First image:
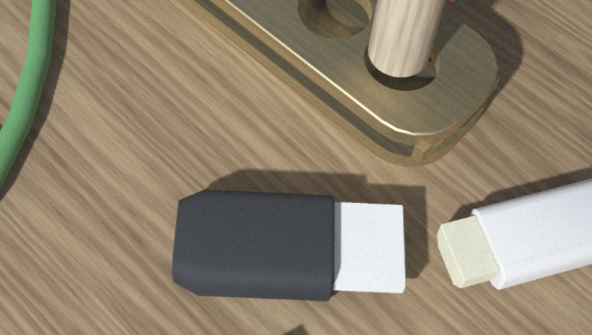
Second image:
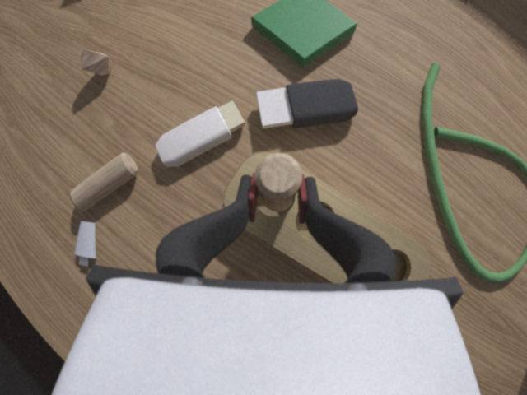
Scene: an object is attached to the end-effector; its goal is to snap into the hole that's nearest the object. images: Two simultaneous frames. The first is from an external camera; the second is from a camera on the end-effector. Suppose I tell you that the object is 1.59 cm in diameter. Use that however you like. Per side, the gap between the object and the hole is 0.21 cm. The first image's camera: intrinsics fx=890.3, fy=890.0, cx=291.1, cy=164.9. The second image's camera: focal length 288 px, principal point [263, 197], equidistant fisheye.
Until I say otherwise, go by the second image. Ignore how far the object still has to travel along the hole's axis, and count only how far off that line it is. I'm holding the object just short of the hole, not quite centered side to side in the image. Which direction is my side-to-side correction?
Leftward.
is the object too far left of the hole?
no
